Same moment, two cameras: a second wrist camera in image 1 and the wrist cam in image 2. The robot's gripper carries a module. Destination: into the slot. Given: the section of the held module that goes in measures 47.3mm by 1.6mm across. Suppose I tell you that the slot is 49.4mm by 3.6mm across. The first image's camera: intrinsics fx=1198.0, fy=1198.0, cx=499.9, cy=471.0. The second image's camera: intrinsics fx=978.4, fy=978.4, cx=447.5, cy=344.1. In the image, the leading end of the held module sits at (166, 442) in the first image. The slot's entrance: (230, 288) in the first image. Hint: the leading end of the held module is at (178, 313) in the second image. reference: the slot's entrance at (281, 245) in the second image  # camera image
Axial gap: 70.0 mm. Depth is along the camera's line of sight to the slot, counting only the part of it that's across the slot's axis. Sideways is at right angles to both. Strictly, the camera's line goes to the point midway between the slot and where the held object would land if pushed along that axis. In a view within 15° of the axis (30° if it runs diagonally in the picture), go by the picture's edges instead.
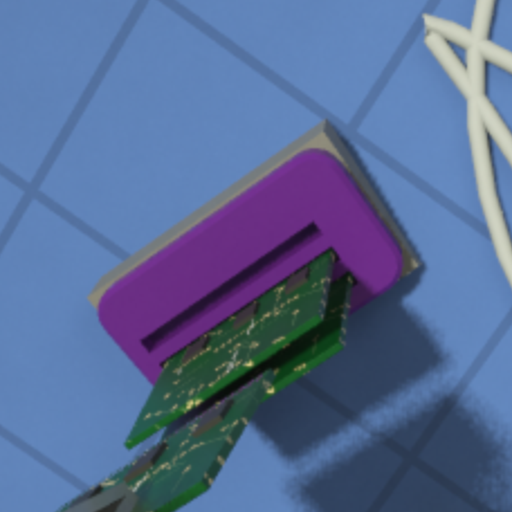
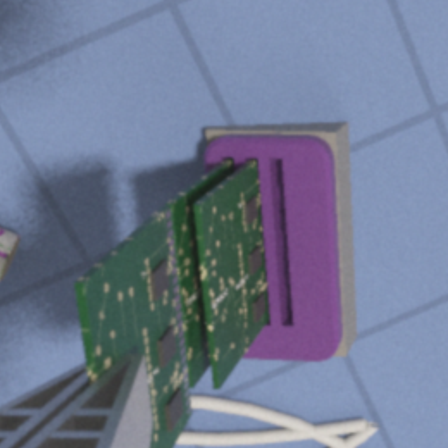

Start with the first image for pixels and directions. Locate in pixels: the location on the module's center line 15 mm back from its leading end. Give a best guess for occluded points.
(142, 474)
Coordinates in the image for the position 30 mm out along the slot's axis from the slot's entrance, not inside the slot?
(210, 330)
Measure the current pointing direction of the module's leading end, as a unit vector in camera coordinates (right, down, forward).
[0.00, -0.37, 0.93]
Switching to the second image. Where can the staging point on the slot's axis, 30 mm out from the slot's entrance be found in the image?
(252, 280)
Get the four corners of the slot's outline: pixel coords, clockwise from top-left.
(269, 157), (282, 158), (293, 326), (281, 326)
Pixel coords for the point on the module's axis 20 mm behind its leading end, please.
(152, 348)
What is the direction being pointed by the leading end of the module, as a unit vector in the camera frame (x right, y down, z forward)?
[0.00, -0.37, 0.93]
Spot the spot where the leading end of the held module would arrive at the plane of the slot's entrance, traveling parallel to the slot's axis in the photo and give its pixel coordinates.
(264, 223)
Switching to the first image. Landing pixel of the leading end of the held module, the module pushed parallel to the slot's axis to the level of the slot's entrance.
(220, 318)
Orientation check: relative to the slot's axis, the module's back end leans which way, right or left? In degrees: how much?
left, 5°
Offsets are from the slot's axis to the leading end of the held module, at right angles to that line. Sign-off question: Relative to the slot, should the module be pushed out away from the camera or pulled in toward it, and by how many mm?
In toward the camera, 7.6 mm
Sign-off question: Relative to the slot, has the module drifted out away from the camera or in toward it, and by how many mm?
Out away from the camera, 7.6 mm
